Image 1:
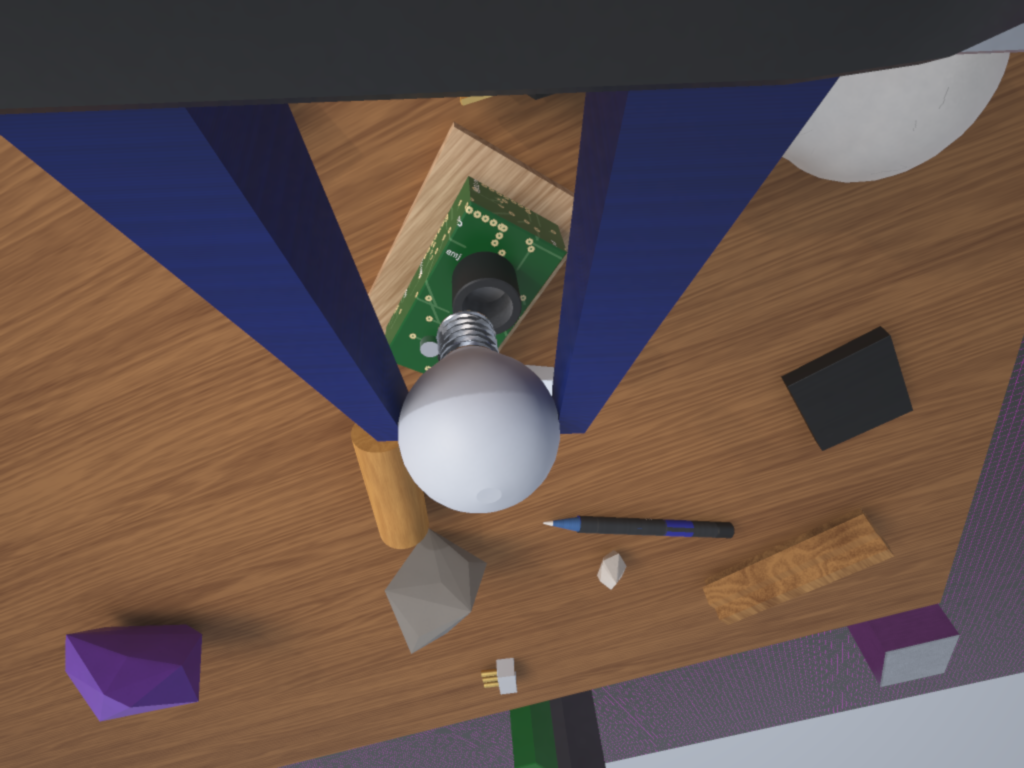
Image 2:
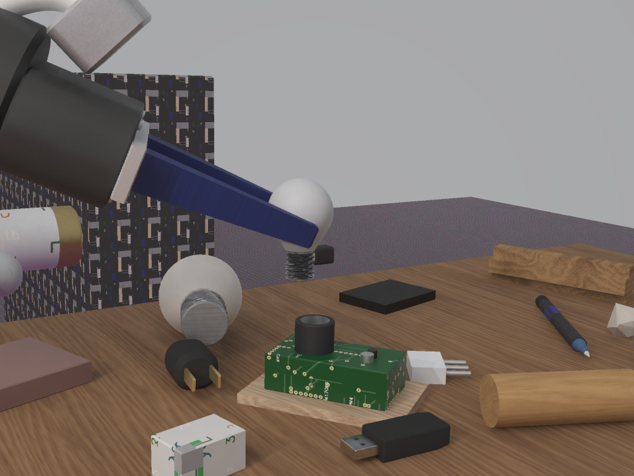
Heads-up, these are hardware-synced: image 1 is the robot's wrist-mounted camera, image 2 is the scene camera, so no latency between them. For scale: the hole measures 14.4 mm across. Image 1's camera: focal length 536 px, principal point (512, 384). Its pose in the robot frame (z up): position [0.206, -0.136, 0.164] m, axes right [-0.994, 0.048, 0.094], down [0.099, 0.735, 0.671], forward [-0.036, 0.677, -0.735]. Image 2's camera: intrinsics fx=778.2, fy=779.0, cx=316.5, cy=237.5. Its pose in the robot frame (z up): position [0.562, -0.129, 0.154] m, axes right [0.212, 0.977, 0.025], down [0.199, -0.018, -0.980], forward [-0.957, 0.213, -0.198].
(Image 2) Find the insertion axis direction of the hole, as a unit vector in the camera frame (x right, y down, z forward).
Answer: [-0.03, 0.98, 0.20]
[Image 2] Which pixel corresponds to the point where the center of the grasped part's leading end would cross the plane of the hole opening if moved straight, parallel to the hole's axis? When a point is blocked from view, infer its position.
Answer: (298, 324)
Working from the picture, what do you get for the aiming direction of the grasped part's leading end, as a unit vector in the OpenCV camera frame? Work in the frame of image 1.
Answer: [-0.15, -0.66, 0.74]
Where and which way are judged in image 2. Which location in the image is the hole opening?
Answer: (314, 320)
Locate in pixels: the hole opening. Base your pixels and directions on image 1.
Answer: (487, 309)
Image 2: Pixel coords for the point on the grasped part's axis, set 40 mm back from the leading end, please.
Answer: (300, 194)
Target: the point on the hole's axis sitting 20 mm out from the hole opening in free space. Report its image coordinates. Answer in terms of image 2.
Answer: (316, 280)
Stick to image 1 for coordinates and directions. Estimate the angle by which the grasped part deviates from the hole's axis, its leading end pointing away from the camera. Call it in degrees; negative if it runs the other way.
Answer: 0
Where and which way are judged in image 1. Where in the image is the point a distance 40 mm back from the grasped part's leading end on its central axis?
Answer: (484, 462)
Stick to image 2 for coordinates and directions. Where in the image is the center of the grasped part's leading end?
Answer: (299, 278)
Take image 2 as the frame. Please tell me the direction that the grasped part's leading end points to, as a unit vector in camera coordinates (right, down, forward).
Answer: [-0.01, 0.99, 0.15]
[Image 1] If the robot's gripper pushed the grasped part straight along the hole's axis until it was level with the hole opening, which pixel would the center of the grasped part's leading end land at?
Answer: (463, 283)
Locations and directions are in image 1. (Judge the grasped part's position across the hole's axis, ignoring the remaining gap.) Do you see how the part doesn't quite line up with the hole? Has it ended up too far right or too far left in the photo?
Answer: It's ended up too far left.
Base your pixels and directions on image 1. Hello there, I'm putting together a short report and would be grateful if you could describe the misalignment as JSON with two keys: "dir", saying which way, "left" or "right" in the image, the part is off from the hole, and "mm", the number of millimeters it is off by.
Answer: {"dir": "left", "mm": 6.0}
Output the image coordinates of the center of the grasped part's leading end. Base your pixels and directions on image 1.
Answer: (465, 333)
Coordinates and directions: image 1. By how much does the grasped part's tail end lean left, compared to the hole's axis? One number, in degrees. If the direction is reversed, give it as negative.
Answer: -3
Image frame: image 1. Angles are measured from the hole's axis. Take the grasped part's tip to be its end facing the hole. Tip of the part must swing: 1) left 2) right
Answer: 2
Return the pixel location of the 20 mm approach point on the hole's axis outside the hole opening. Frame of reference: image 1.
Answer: (492, 353)
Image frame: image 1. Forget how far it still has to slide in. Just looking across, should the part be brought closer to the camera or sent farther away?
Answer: farther away
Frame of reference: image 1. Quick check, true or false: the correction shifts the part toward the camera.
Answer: False
